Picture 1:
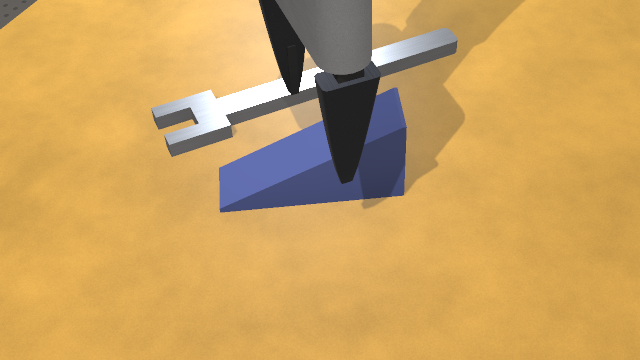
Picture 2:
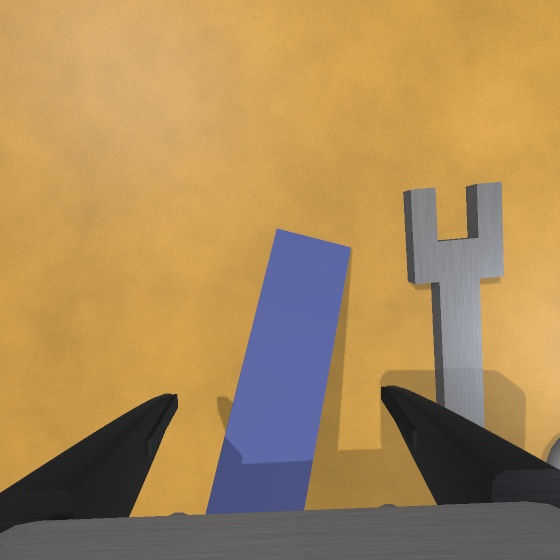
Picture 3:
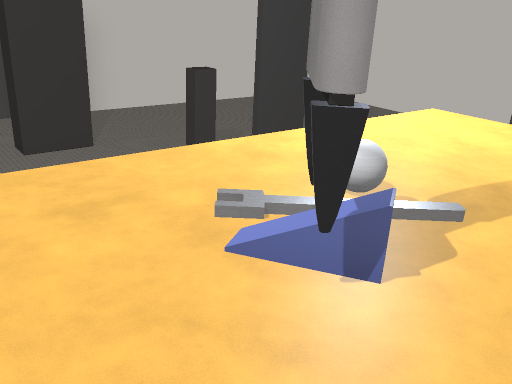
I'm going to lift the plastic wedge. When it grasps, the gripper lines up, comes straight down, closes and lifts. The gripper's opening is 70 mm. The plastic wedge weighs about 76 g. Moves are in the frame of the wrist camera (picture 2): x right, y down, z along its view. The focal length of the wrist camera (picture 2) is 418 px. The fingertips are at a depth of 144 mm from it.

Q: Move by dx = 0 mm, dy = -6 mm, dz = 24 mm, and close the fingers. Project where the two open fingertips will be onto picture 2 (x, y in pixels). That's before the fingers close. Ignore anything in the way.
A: (194, 369) and (367, 362)

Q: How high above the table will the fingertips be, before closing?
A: 12 mm

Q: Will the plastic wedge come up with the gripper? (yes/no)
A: yes
